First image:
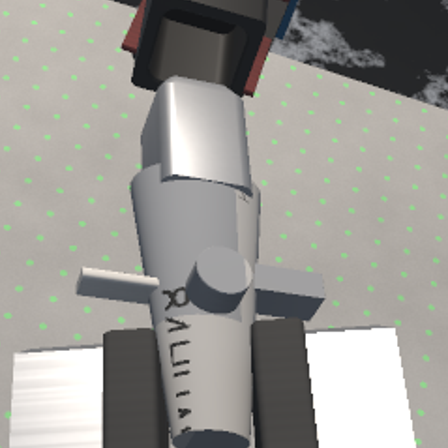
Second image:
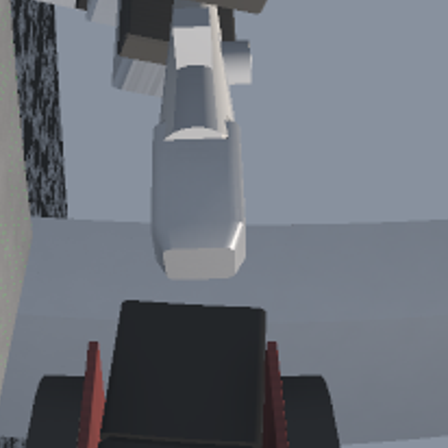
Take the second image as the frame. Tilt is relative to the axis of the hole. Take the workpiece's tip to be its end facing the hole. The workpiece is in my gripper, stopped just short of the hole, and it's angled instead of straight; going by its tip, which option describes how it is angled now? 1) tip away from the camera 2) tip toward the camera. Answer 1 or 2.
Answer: 1
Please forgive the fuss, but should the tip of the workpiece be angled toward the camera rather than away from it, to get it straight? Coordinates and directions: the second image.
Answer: Yes
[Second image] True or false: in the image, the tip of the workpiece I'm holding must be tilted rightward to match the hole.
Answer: False
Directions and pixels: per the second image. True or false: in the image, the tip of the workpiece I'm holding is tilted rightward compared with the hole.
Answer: True
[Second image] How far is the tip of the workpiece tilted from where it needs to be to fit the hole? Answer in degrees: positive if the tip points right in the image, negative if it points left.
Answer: +5°
